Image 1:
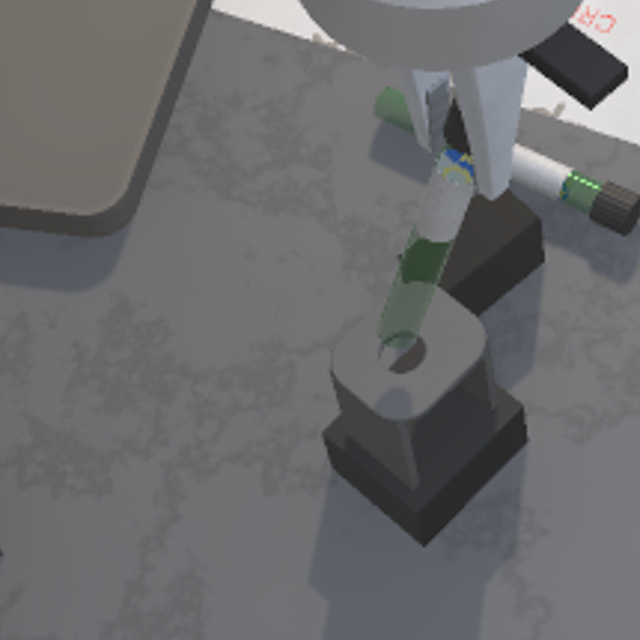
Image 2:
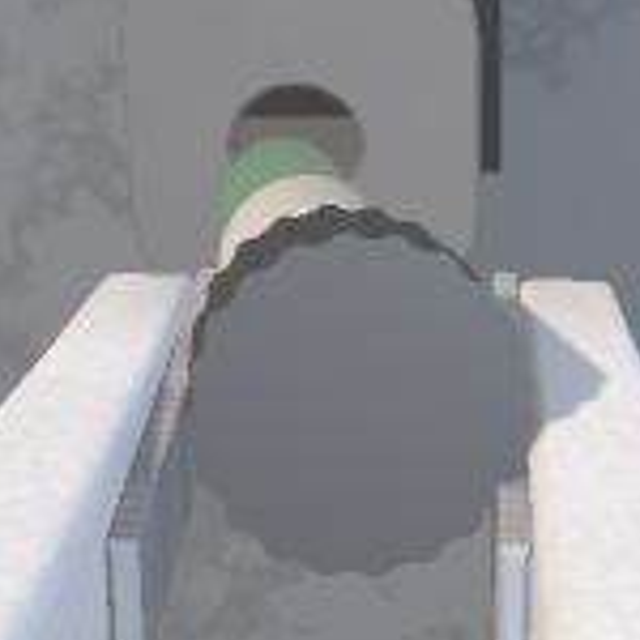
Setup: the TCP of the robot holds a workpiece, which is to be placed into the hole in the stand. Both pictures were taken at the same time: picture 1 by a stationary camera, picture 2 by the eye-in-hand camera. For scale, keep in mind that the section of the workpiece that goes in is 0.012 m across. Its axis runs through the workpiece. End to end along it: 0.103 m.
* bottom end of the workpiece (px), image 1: (396, 333)
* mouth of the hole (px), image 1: (402, 352)
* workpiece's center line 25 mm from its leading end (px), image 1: (415, 281)
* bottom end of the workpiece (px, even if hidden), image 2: (283, 198)
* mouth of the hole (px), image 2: (297, 149)
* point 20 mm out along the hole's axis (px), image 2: (277, 229)
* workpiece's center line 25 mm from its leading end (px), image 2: (293, 224)
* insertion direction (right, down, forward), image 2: [0.00, -0.36, 0.93]
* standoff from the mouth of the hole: 11.6 mm
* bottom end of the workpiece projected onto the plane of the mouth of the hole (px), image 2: (294, 153)
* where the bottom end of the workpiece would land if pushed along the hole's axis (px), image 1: (400, 352)

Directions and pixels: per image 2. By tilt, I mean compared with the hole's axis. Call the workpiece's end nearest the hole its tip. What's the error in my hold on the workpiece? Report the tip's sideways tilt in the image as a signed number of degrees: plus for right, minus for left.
-3.0°

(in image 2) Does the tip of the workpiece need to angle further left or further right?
Further right

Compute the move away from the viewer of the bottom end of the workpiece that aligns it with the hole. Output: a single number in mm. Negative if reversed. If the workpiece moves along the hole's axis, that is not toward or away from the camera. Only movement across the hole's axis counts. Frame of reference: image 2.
-0.5

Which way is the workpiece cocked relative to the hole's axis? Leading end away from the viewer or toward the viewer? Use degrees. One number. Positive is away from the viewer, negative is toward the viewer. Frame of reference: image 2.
19.5

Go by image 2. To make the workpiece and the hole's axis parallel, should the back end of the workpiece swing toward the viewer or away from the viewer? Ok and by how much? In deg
19.5° away
